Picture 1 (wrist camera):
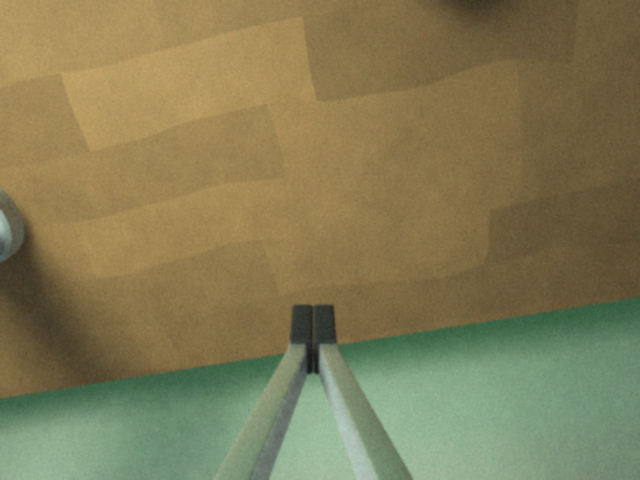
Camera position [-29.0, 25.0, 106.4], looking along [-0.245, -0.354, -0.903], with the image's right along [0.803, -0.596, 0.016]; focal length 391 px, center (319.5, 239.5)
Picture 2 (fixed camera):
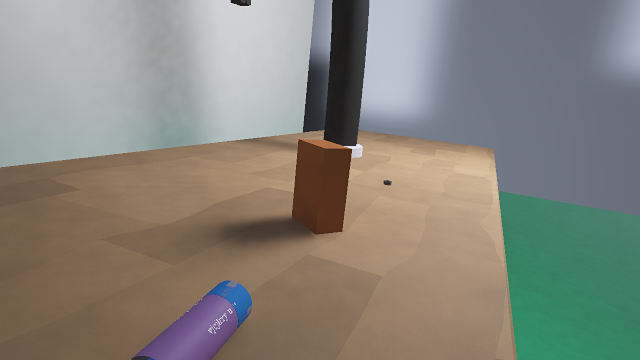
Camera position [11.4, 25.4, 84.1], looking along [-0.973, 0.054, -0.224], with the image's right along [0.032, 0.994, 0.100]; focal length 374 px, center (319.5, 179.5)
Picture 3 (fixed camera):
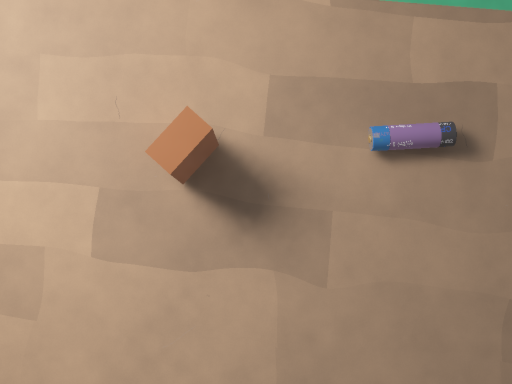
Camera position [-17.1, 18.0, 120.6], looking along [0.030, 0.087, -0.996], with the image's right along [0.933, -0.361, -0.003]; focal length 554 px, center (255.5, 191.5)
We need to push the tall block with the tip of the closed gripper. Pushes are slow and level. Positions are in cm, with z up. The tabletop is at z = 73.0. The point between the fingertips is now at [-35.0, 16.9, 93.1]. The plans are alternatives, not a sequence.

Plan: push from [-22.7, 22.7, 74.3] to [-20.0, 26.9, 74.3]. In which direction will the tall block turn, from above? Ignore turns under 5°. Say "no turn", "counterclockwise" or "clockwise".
no turn

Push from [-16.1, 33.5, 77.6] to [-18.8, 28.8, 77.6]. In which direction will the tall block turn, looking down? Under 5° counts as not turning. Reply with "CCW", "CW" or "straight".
straight
